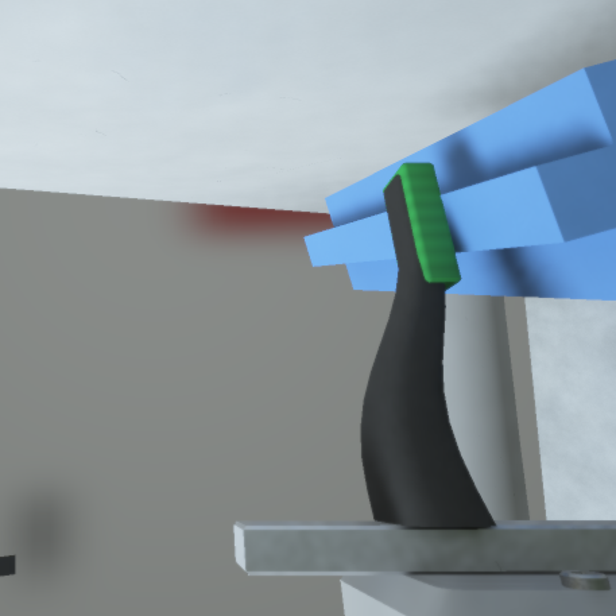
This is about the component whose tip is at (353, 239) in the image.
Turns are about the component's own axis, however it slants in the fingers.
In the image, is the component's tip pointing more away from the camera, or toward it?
Away
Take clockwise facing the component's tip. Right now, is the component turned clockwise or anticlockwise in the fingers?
Clockwise
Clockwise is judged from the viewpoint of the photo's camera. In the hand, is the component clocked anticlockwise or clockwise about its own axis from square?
Anticlockwise
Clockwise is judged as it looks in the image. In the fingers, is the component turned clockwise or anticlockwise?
Anticlockwise
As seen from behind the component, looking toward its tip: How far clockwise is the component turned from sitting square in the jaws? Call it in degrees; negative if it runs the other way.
-15
